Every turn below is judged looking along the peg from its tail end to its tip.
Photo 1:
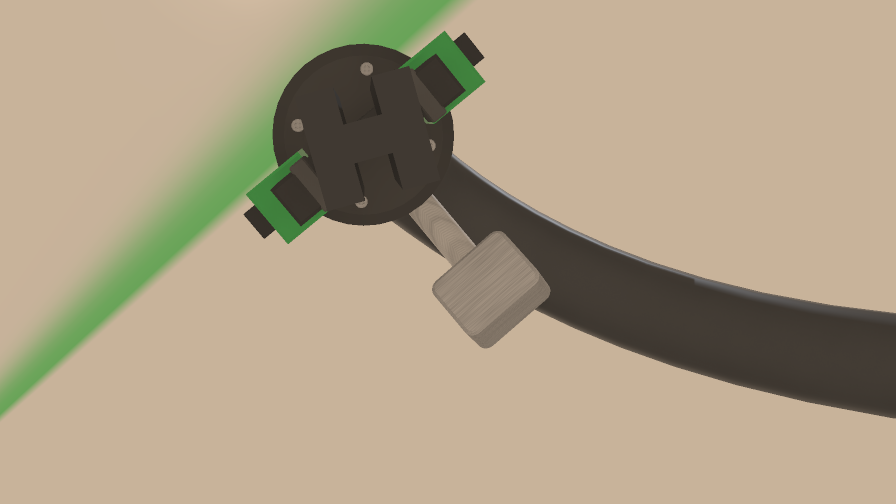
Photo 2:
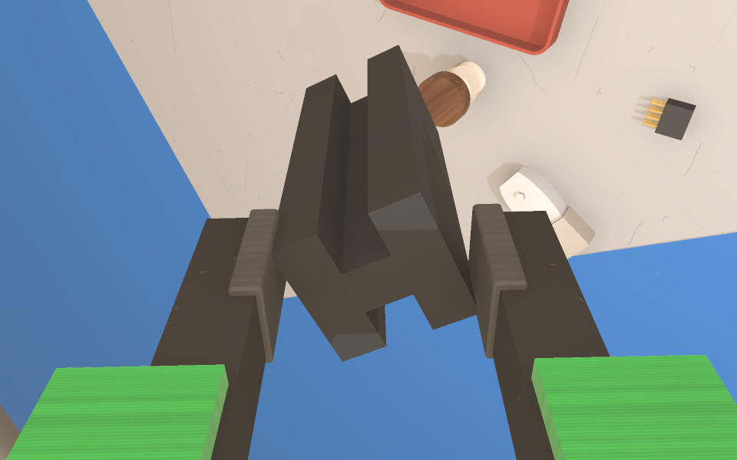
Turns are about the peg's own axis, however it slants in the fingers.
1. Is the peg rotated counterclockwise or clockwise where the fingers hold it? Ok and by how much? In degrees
24 degrees counterclockwise

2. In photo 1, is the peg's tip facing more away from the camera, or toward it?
Toward

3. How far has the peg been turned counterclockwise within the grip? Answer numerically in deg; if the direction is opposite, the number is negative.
24
